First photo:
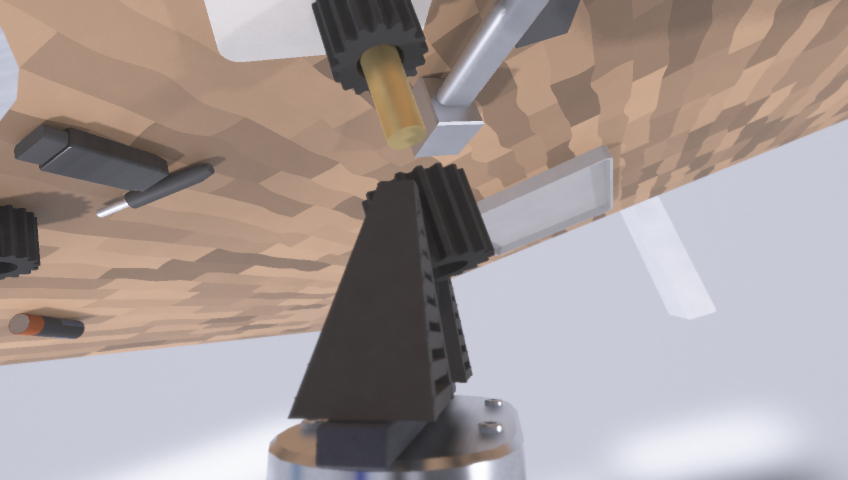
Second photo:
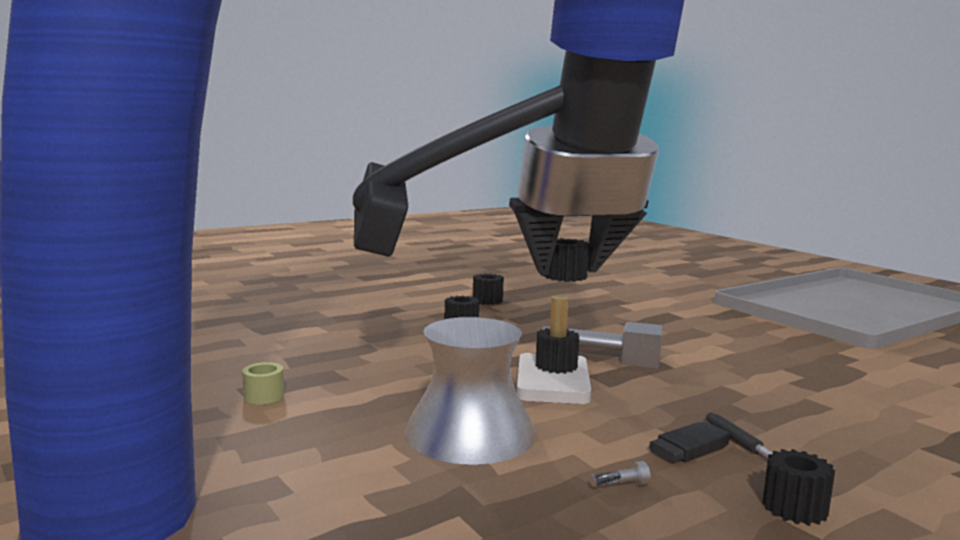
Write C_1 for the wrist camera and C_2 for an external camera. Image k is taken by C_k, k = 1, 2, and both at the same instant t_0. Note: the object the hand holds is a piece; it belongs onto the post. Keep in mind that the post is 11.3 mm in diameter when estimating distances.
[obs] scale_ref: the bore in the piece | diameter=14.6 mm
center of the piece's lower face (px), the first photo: [414, 191]
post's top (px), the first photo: [407, 137]
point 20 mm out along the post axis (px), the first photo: [429, 202]
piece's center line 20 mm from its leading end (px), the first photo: [437, 259]
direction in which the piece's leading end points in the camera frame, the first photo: [-0.31, -0.91, 0.27]
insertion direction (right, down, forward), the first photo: [-0.31, -0.91, 0.26]
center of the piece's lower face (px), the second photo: [565, 276]
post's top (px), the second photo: [559, 297]
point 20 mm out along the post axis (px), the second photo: [561, 268]
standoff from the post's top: 14.8 mm
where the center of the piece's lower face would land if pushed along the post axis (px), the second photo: [564, 298]
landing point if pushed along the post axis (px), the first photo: [398, 144]
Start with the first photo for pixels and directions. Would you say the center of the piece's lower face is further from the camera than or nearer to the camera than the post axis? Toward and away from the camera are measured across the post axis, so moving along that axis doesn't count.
further
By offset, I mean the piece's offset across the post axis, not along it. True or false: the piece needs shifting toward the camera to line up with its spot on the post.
True
